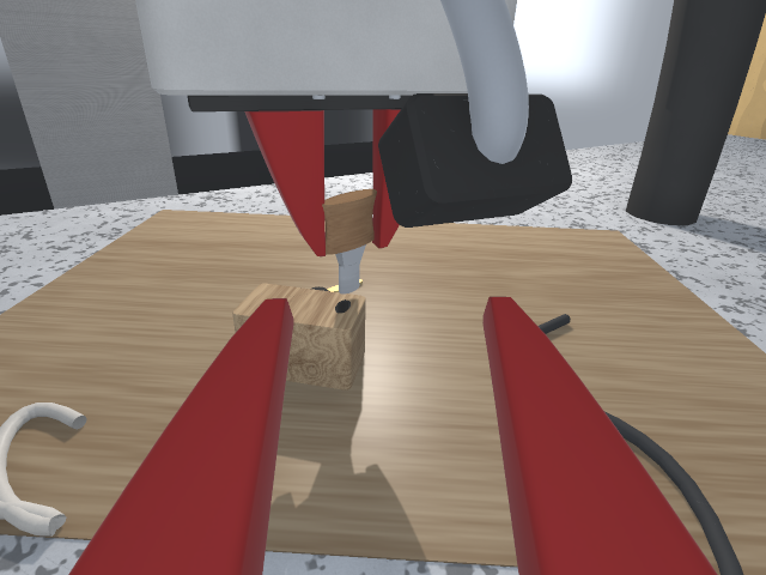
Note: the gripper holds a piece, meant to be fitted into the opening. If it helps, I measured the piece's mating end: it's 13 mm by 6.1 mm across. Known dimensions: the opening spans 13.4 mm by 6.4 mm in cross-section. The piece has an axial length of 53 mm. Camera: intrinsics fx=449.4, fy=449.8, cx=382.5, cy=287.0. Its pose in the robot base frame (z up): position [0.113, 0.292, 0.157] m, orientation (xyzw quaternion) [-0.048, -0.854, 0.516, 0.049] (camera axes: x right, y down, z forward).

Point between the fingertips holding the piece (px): (349, 249)
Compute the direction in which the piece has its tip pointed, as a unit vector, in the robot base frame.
[0.00, -0.11, -0.99]
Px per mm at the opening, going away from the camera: 1.0
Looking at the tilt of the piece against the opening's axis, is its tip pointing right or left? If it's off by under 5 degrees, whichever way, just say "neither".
neither
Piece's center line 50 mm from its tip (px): (350, 203)
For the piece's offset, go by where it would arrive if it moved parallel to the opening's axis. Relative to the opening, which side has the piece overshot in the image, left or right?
Right
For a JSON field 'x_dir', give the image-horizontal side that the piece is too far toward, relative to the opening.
right
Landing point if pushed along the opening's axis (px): (349, 297)
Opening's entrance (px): (343, 306)
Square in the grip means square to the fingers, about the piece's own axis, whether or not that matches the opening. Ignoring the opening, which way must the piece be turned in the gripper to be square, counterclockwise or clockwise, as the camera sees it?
It must be turned clockwise in the gripper.
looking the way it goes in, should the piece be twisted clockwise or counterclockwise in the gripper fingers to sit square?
clockwise
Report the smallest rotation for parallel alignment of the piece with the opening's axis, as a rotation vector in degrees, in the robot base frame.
[6, 0, 0]
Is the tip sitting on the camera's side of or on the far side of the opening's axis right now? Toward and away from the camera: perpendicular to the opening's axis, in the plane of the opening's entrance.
Far side
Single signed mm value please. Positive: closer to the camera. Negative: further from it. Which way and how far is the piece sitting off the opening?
-10
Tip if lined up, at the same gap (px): (342, 298)
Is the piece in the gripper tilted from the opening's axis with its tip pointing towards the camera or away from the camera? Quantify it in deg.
Away, 6 degrees
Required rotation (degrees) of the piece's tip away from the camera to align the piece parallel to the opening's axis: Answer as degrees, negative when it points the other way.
-6
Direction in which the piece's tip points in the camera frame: [-0.05, 0.83, 0.55]
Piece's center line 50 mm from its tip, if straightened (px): (349, 199)
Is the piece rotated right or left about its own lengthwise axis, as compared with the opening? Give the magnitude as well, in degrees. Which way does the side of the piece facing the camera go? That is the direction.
Left, 39 degrees
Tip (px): (349, 289)
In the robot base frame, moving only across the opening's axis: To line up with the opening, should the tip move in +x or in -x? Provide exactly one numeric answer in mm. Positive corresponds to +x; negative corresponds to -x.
4
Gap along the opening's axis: 5 mm
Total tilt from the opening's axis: 6 degrees
